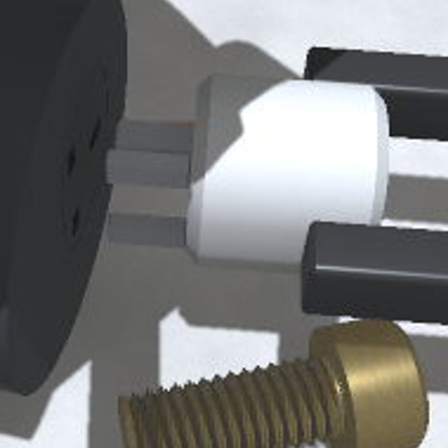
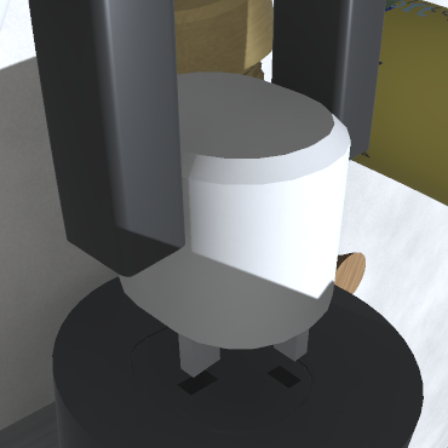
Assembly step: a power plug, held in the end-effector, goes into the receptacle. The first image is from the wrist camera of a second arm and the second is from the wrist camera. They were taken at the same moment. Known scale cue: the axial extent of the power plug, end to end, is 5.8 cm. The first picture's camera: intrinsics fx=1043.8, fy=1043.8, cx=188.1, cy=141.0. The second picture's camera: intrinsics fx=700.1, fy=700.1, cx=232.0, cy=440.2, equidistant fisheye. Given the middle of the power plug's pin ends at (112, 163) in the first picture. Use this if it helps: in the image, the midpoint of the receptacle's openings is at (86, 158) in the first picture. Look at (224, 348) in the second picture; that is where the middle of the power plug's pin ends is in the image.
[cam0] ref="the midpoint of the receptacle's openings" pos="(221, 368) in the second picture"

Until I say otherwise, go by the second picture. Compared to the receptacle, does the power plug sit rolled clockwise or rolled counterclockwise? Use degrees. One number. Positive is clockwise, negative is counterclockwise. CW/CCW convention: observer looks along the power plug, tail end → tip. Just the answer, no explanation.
0

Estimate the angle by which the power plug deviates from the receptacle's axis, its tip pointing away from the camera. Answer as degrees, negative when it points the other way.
7

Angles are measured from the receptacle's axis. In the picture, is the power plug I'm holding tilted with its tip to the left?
No

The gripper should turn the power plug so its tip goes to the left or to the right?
So the tip goes to the left.

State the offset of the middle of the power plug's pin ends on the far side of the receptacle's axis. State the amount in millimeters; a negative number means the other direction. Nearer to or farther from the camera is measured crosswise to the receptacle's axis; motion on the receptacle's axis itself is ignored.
0

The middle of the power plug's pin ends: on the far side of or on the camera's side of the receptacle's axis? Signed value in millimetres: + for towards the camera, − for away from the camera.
0

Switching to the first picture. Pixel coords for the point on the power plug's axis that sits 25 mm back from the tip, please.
(225, 172)

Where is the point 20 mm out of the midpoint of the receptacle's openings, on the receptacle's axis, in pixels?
(173, 176)

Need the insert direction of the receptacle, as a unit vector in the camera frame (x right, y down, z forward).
[-0.98, -0.19, 0.11]

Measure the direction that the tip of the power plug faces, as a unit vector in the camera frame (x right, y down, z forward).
[-1.00, -0.08, 0.01]

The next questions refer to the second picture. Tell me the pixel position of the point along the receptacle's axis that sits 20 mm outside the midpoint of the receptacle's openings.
(230, 296)

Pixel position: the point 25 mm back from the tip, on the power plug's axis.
(224, 258)

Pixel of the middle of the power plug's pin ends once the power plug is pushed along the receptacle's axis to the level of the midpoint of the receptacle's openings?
(222, 369)

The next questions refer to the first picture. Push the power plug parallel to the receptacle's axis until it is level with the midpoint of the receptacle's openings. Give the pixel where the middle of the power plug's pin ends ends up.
(86, 158)

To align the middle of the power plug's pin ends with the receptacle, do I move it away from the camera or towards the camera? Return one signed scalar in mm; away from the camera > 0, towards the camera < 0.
0

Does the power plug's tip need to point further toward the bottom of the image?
No

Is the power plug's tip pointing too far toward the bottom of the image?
Yes
